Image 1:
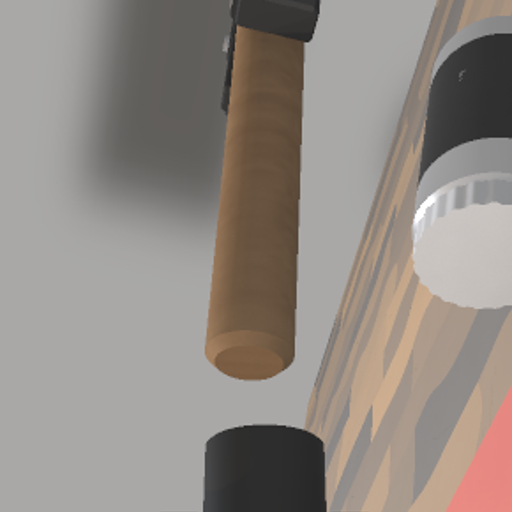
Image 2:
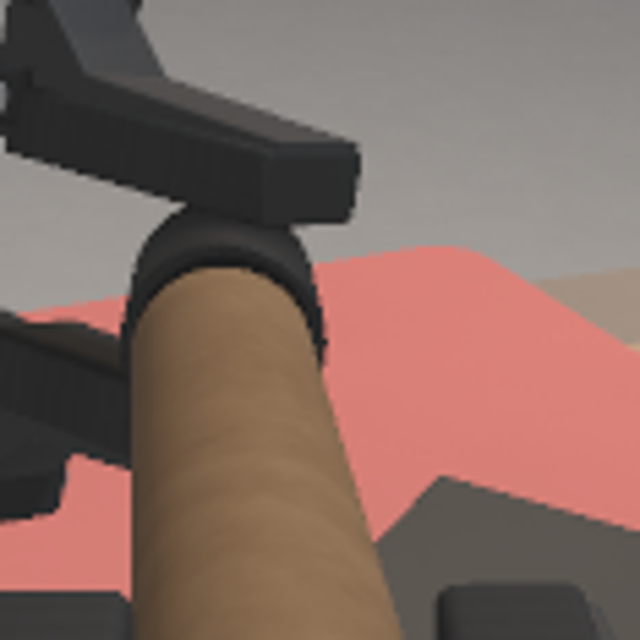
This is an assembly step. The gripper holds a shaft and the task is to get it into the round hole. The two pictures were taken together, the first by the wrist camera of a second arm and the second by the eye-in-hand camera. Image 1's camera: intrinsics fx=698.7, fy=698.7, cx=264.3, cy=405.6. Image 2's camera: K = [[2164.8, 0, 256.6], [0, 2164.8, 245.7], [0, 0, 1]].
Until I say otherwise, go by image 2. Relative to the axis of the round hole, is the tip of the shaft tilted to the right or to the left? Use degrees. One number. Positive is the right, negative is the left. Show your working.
Tip at [220, 349]
50 mm back along its center line: [248, 533]
If it were straight, that would be at [220, 498]
The difference has a component of 27.9 px to the right
At about 13.62 px/mm, that's 27.9 / 13.62 = 2.0 mm
Its tail end leans asin(2.0 / 50) = 2° that way, so its tip points to the left
Final answer: -2
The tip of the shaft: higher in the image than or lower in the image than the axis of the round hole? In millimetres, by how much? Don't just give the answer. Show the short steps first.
Tip at [220, 349], round hole at [223, 344]
Gap along the axis ≈ 16.3 mm
Pushed straight in, it lands at [220, 315]
Its miss has a component of 29.2 px toward the top of the picture
Scale that way ≈ 9.45 px/mm
Offset = 29.2 / 9.45 = 3.1 mm
Final answer: 3.1 mm higher
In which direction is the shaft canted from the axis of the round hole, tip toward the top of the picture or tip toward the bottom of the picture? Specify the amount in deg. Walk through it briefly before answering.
Tip at [220, 349]
50 mm back along its center line: [248, 533]
If it were straight, that would be at [220, 498]
The difference has a component of 35.8 px toward the bottom of the picture
At about 13.13 px/mm, that's 35.8 / 13.13 = 2.7 mm
Its tail end leans asin(2.7 / 50) = 3° that way, so its tip points toward the top of the picture
Final answer: 3° up
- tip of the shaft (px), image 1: [249, 363]
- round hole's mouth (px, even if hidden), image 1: [264, 446]
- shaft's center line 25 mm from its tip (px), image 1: [255, 258]
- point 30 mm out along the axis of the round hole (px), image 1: [264, 304]
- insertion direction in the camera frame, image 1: [0.00, 0.92, -0.40]
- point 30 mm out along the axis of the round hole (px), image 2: [224, 416]
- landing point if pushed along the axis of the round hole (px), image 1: [248, 444]
